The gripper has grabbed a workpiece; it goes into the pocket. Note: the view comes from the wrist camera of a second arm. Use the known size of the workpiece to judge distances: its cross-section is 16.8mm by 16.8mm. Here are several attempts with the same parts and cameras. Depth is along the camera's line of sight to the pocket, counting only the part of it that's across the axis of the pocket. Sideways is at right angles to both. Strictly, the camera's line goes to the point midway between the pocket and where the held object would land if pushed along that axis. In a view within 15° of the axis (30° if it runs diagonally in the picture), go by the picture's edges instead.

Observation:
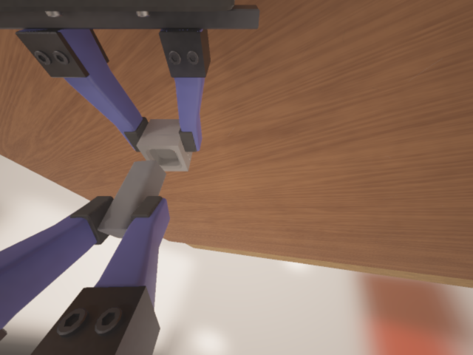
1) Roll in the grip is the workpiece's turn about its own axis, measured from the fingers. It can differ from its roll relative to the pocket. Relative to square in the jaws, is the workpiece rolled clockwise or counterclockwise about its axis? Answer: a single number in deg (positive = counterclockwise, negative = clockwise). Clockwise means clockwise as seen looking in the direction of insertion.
11.0

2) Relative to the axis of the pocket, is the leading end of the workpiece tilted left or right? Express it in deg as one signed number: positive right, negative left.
1.7

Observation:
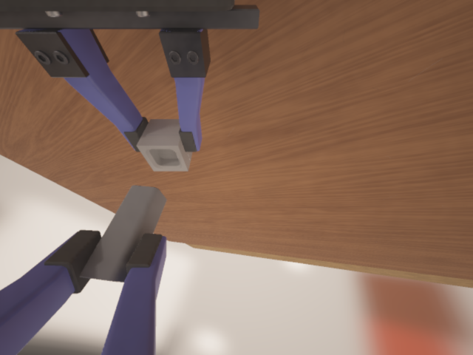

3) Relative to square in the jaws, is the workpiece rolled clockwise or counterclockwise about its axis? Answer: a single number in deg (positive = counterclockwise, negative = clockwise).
12.4

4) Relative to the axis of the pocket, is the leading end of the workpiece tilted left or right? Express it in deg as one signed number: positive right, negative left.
5.3

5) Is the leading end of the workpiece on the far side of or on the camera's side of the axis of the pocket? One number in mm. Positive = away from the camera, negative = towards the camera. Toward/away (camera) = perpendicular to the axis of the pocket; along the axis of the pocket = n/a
-2.0

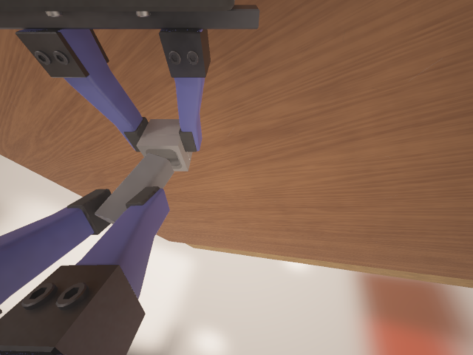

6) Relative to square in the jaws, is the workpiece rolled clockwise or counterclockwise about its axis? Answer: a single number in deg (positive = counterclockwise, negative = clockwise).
-10.3

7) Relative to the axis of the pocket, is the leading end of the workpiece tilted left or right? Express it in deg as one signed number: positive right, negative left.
14.8

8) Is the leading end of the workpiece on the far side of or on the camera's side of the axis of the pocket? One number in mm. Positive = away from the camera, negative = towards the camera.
-2.0

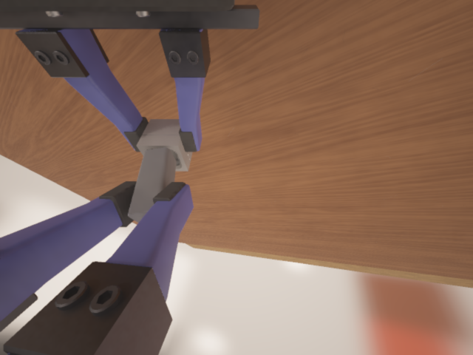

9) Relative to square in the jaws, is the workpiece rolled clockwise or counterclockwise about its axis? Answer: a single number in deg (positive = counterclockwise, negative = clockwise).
-3.5

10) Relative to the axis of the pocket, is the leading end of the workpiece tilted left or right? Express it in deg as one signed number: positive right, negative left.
-7.1

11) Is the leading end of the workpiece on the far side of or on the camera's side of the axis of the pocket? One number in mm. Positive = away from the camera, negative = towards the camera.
-4.5

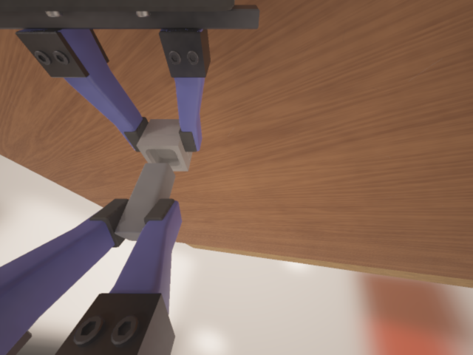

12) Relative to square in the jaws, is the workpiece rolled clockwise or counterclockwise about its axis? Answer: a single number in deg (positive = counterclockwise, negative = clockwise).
0.0

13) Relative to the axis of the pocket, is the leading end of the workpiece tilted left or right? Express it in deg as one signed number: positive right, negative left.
0.0

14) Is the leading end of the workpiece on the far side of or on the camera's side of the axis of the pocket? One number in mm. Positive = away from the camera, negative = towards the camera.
0.0

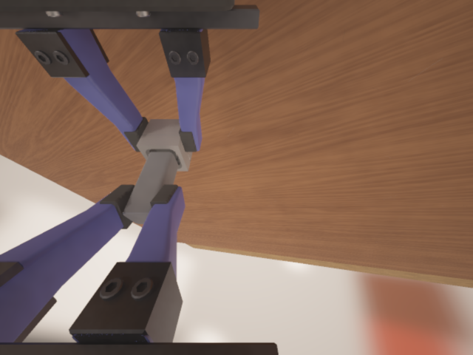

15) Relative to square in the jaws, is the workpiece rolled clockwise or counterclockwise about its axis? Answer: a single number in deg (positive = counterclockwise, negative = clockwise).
0.0

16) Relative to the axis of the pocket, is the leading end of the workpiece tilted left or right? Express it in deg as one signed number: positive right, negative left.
0.1

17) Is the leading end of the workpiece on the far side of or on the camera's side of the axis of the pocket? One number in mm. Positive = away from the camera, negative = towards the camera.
-0.2
